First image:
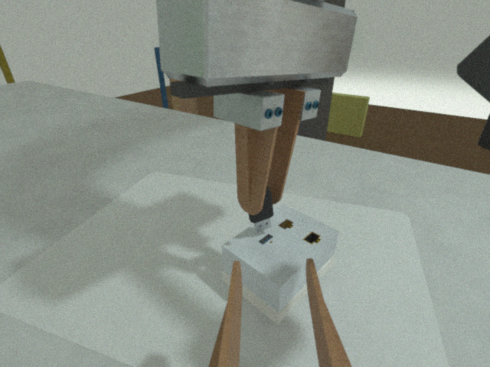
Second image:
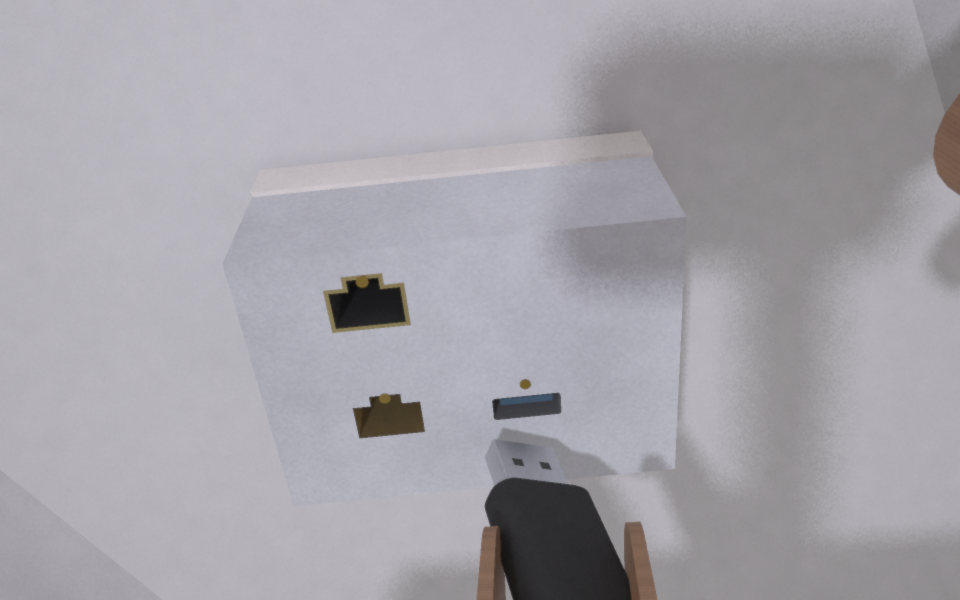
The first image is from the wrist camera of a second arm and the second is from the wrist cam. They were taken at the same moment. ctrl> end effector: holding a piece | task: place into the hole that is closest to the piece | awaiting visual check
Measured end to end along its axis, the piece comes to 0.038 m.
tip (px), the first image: [263, 228]
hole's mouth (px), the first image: [265, 239]
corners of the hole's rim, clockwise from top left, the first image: [257, 241], [268, 233], [273, 236], [262, 244]
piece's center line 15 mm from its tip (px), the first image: [261, 213]
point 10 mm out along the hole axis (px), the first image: [266, 228]
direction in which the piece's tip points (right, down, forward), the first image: [0.13, 0.79, 0.59]
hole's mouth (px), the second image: [527, 406]
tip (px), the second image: [518, 452]
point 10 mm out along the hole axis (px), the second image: [532, 443]
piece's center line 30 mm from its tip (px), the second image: [570, 585]
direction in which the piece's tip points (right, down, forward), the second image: [-0.22, -0.51, 0.83]
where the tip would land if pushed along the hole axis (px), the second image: [515, 428]
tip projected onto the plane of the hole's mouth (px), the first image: [262, 234]
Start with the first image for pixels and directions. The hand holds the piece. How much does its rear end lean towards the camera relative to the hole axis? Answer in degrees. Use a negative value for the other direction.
+7
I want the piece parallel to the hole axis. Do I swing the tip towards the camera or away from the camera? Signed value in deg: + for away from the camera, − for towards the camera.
-7
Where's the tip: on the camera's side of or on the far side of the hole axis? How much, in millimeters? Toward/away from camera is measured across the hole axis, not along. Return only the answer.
far side, 5.1 mm
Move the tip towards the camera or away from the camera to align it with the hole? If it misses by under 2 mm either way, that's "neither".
towards
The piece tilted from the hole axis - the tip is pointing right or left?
right
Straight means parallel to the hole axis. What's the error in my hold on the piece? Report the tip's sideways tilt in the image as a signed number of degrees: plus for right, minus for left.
7°
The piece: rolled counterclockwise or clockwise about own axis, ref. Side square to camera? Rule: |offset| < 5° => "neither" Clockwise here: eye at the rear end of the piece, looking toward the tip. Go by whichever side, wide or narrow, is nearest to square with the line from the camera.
counterclockwise
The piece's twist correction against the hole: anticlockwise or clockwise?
The twist correction is anticlockwise.
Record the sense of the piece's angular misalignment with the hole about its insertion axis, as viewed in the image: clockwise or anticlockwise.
clockwise
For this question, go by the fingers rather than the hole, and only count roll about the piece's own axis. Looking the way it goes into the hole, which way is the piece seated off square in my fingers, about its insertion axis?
Clockwise
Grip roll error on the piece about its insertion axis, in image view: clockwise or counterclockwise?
clockwise
